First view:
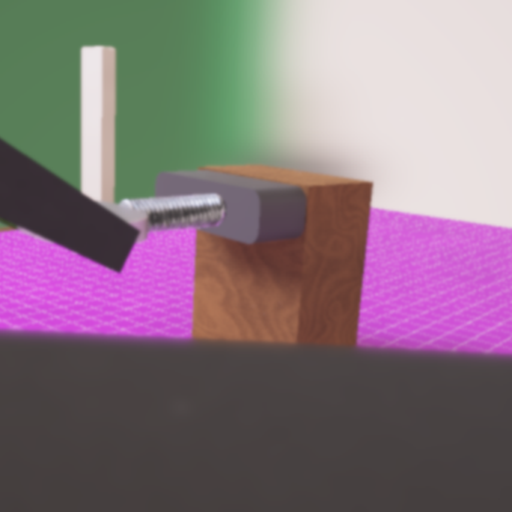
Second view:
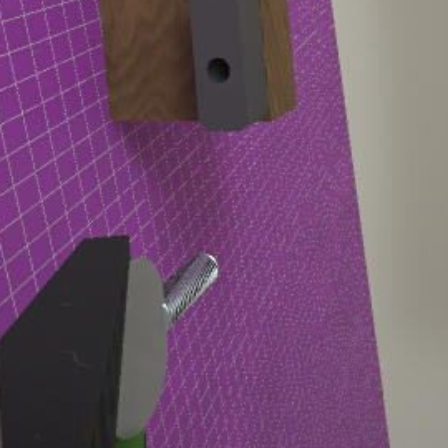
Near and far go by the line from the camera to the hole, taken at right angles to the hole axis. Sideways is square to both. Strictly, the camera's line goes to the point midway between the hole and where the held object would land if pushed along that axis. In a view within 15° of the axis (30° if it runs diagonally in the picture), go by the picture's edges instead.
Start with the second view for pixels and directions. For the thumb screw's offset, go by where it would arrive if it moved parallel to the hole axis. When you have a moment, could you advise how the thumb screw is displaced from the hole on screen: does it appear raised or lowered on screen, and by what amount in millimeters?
Lowered, 57.1 mm
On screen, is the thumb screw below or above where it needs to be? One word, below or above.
below
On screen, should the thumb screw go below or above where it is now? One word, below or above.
above
